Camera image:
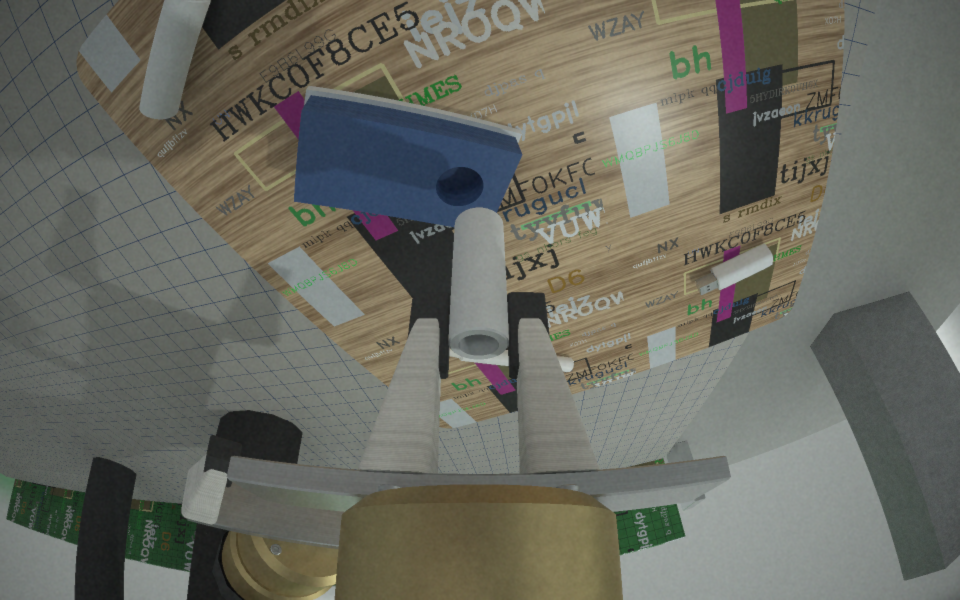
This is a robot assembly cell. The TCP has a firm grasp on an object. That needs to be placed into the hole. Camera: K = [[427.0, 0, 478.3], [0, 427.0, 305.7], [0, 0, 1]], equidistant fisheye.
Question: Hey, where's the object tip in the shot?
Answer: (479, 225)
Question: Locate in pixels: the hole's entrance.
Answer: (459, 187)
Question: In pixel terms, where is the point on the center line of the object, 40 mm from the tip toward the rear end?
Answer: (478, 326)
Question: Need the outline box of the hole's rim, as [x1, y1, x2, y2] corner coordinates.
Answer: [436, 166, 483, 206]
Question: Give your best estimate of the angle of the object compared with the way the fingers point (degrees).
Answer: 1°
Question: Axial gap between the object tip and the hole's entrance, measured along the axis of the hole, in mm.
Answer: 22.3 mm
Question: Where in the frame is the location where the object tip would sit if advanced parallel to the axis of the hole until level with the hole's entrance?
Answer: (472, 188)
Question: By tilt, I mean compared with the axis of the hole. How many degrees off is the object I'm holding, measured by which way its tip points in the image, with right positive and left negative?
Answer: 7°
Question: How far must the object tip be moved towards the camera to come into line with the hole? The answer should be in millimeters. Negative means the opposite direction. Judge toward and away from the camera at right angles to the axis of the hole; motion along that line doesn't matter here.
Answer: 1.7
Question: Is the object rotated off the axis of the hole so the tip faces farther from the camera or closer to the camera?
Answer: Closer
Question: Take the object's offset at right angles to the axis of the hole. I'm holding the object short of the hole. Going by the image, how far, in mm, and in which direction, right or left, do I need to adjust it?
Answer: 4.5 mm, left
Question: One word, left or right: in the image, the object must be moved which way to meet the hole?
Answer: left
